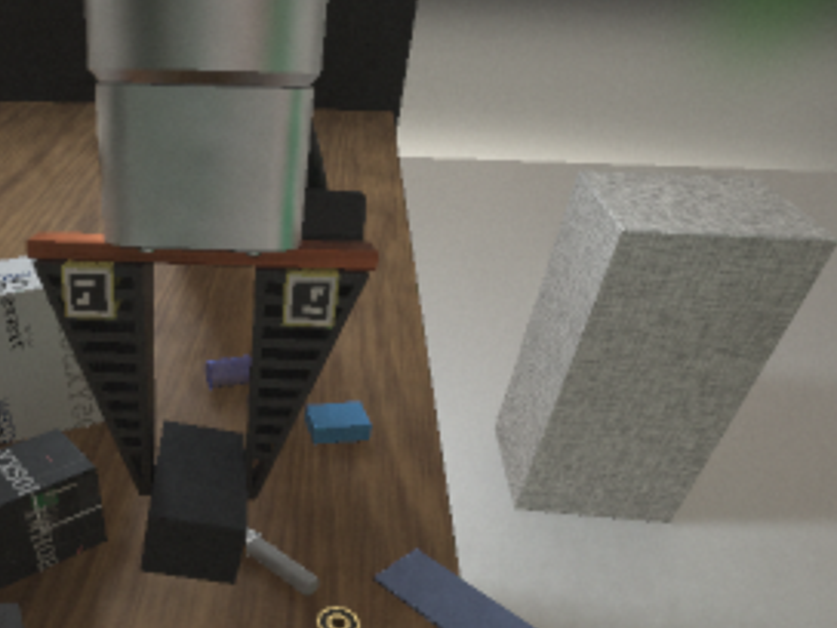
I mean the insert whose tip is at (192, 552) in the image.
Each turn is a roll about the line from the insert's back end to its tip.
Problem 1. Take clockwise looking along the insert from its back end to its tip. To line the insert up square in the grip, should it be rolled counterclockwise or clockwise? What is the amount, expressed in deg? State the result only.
8° clockwise
